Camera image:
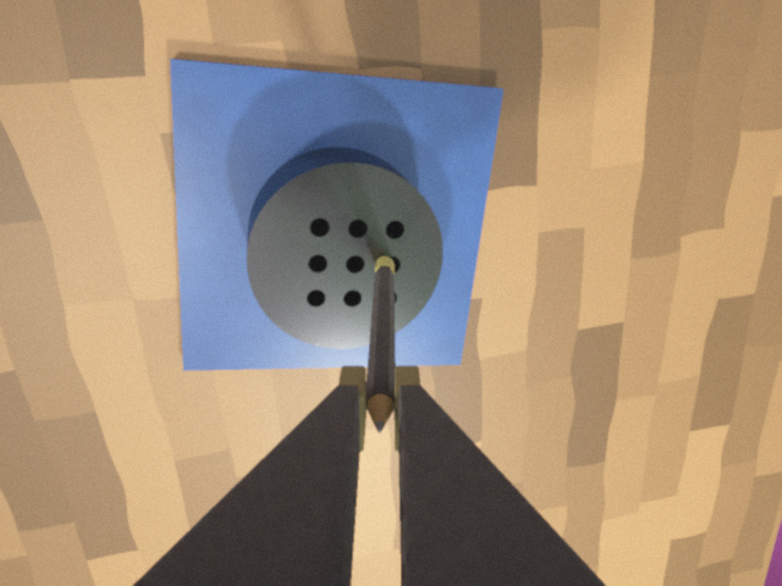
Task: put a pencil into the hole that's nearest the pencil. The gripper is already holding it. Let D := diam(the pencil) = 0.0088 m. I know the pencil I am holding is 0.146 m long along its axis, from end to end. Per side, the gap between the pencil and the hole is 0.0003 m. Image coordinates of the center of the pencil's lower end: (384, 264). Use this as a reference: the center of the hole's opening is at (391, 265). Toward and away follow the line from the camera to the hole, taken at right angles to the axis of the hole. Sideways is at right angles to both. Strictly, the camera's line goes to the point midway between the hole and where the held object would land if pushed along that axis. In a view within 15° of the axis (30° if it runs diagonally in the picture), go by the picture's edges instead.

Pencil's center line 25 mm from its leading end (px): (384, 280)
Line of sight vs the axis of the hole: 24°
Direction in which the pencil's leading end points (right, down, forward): [0.00, -0.33, 0.94]
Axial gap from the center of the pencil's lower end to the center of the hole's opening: 0.9 mm
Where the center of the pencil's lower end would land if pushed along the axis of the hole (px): (384, 263)
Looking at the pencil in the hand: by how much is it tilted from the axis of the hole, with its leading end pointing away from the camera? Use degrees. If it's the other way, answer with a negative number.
9
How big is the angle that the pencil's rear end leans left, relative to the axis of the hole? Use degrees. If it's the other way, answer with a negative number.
9
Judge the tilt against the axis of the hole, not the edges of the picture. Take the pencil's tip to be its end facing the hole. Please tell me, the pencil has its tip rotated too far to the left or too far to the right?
Too far to the right.
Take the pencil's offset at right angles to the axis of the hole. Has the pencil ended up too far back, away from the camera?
No
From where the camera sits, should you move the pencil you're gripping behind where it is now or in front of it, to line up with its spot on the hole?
Behind
